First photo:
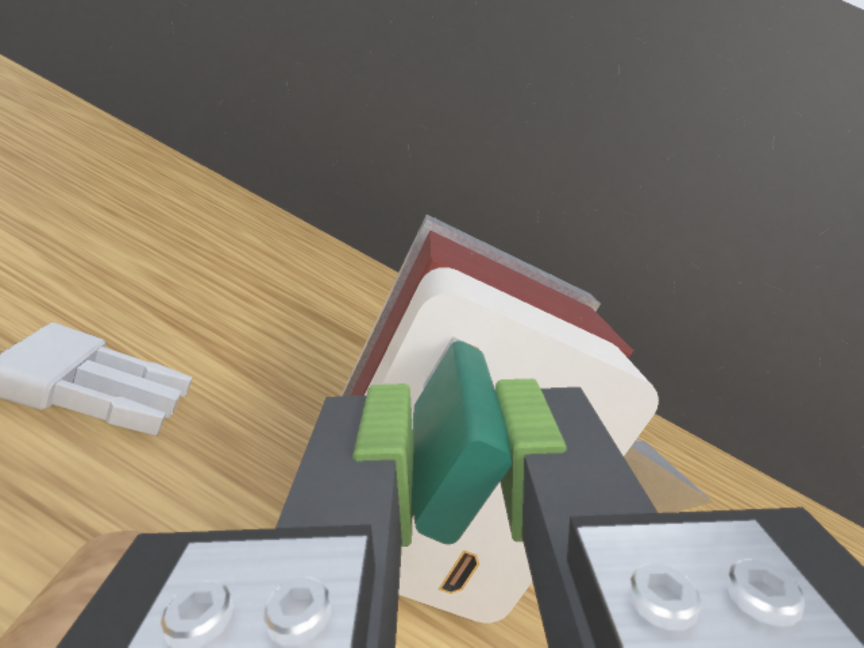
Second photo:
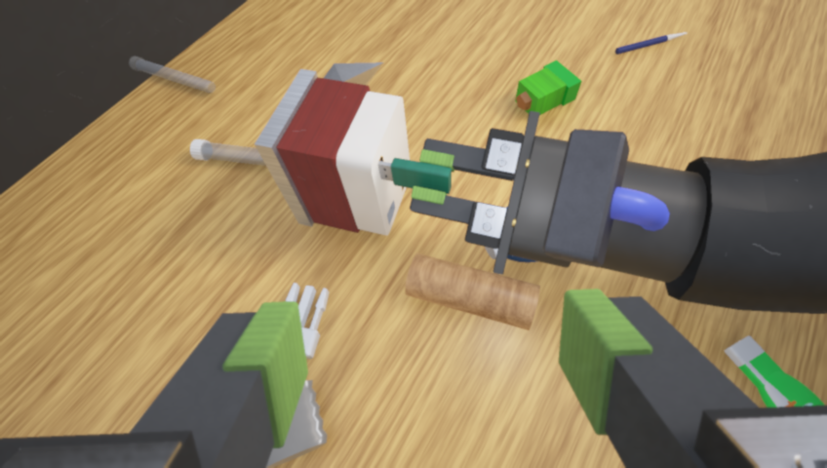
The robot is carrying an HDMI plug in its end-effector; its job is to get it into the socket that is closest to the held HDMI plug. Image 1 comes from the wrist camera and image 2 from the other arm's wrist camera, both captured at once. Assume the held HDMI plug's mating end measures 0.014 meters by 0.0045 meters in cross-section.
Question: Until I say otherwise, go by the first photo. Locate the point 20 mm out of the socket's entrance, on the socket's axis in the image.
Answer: (466, 421)
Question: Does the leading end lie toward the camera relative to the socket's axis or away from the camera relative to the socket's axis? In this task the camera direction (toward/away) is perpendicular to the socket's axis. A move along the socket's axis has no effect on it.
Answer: toward
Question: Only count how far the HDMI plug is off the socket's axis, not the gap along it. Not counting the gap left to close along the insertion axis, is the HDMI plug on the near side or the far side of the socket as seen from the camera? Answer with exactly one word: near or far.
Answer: near
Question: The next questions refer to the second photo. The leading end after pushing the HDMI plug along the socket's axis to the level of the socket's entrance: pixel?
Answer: (379, 169)
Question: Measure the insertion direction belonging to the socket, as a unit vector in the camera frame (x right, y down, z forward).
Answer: [-0.96, -0.22, 0.20]
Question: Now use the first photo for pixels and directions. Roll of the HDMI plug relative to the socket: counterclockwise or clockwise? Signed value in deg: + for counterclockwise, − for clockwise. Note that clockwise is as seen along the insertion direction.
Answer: -3
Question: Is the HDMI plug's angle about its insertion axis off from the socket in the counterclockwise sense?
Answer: No.
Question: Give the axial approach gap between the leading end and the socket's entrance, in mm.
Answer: 0
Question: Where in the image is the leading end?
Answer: (446, 364)
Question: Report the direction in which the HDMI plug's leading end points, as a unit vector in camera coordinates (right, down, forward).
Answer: [-0.03, -0.31, 0.95]
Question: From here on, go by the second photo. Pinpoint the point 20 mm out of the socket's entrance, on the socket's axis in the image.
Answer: (412, 171)
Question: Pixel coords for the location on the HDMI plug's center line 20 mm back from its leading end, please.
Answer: (410, 174)
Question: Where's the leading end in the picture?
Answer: (380, 169)
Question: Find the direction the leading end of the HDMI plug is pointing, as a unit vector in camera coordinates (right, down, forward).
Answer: [-0.95, -0.20, 0.22]
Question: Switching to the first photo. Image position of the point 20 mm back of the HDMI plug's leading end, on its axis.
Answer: (451, 407)
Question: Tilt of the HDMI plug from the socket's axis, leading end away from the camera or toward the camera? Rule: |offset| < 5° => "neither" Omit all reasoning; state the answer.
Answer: neither
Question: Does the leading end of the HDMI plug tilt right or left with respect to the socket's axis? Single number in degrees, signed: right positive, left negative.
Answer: -1
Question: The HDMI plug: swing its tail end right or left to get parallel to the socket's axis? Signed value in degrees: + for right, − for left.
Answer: -1
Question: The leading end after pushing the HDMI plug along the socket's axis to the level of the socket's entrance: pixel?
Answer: (446, 364)
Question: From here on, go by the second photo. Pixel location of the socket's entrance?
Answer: (382, 165)
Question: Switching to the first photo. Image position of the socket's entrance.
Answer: (459, 374)
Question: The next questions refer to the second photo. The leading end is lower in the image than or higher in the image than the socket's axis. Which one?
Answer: lower
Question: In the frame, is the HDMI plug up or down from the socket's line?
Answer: It's down from the line in the frame.
